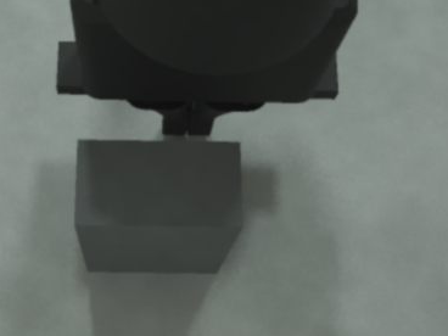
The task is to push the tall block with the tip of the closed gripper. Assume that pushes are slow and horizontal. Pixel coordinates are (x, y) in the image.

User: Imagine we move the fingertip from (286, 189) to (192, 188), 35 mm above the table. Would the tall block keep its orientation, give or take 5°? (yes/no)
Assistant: no
